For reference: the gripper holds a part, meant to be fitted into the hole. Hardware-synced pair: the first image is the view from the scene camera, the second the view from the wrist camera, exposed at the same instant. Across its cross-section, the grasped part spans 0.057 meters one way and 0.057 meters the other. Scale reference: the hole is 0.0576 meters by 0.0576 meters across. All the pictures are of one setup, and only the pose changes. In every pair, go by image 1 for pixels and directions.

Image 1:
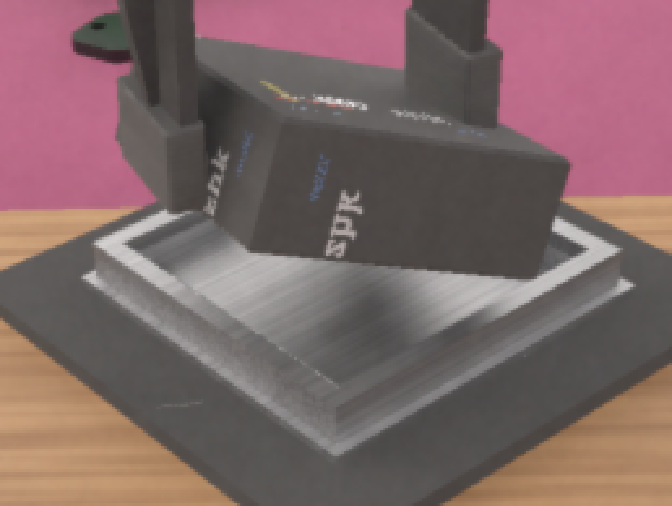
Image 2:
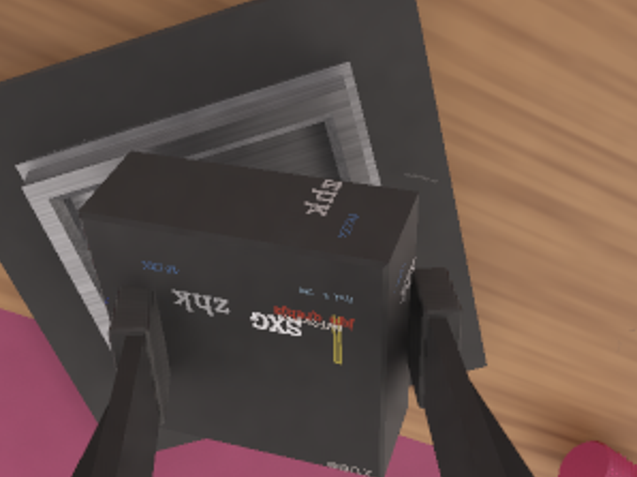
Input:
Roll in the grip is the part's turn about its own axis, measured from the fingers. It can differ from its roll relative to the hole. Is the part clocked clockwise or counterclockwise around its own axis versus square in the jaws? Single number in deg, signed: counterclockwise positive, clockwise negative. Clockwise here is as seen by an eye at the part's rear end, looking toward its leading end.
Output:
1
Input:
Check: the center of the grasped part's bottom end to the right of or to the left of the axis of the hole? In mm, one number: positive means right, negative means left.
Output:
-6.1
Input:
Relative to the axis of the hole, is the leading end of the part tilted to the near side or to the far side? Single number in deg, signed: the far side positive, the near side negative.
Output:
-17
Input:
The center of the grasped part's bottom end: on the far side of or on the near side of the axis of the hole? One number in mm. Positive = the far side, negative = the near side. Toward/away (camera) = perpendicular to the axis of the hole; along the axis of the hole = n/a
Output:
-9.9
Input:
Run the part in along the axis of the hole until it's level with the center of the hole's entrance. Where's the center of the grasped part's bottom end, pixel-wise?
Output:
(319, 276)

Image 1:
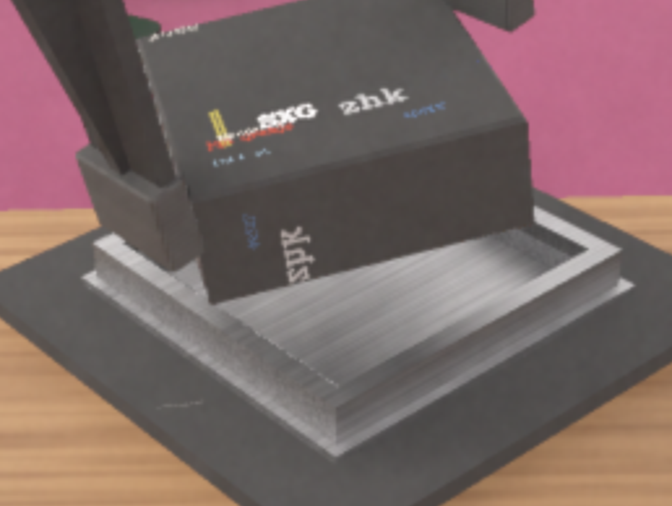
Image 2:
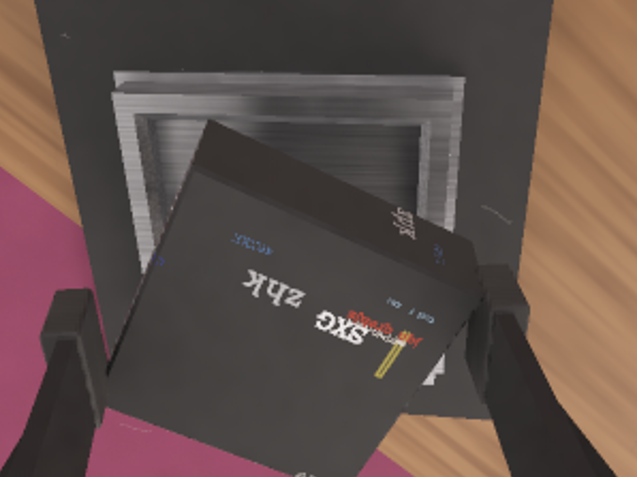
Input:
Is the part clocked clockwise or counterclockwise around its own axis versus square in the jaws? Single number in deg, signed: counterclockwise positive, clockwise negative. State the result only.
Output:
-28
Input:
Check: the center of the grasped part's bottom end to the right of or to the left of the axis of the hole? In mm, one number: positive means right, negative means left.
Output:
-3.1
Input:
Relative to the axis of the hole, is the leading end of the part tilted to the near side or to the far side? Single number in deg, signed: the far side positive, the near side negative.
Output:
5
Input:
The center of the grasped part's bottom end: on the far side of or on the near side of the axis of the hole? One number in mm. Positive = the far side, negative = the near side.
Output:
0.2
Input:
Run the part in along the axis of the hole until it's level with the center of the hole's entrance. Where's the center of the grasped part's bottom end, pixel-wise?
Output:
(335, 246)
